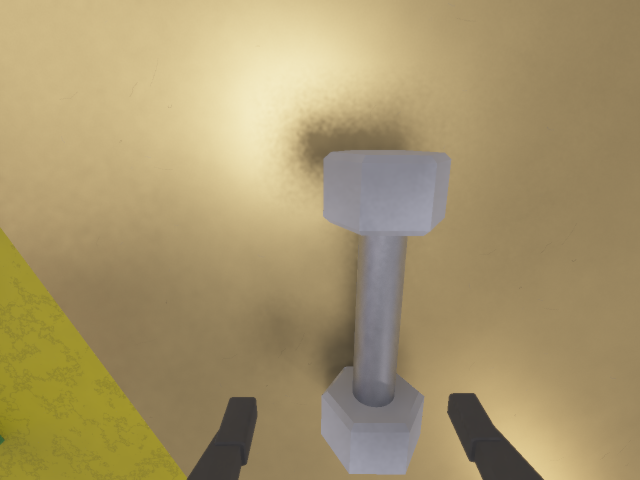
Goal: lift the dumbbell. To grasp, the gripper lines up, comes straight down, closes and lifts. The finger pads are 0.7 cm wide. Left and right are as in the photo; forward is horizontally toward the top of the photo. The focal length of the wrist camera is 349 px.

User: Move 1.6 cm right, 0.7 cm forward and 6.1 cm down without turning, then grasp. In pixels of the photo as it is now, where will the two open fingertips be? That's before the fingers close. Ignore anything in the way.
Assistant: (304, 312) and (438, 309)

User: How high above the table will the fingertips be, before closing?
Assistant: 2.2 cm

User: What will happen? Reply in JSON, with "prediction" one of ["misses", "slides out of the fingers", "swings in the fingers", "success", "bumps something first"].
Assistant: {"prediction": "success"}
